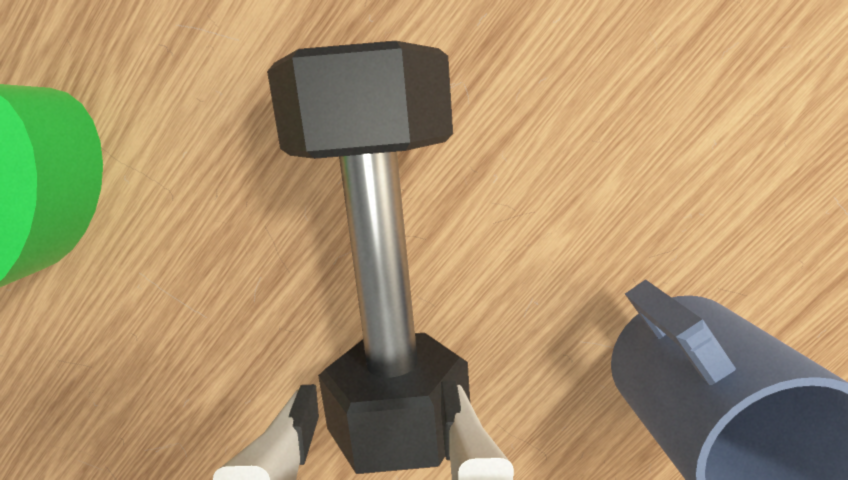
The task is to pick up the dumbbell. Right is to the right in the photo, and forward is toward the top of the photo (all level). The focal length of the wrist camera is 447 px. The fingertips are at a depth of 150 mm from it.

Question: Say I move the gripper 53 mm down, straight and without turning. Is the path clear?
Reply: Yes.

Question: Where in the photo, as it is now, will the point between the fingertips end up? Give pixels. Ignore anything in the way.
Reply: (387, 326)

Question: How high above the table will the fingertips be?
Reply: 36 mm
